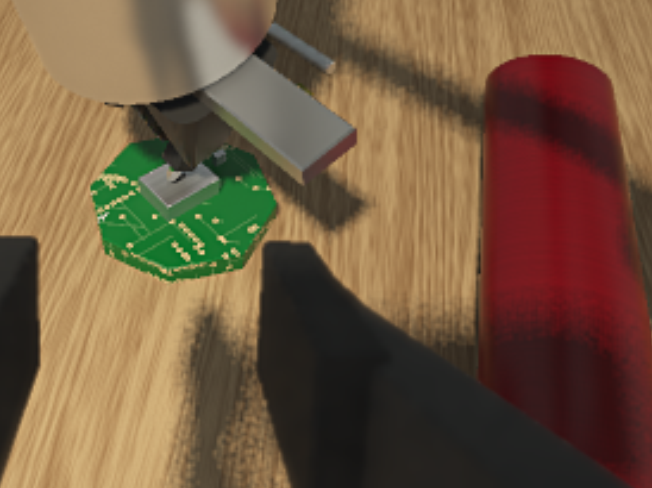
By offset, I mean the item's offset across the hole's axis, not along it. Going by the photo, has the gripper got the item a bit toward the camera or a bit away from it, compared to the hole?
A bit toward the camera, 1.8 mm.
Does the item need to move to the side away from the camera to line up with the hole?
Yes
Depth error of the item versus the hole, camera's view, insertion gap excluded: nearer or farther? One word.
nearer
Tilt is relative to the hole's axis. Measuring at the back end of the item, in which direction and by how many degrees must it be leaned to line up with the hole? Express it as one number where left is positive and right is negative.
+22°
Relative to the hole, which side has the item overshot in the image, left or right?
Left
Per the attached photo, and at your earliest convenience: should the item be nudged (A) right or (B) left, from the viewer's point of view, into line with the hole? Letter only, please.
A
